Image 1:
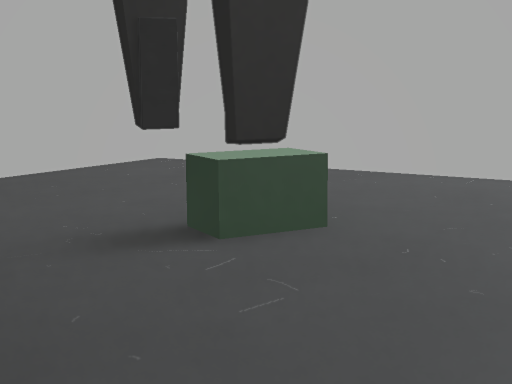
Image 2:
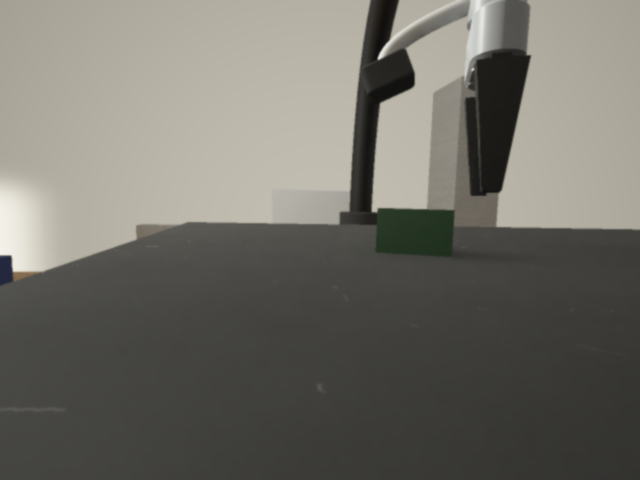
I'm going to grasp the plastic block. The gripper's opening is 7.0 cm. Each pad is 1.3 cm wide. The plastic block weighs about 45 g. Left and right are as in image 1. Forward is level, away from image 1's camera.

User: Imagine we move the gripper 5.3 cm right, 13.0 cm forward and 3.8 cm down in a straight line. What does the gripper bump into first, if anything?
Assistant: The plastic block
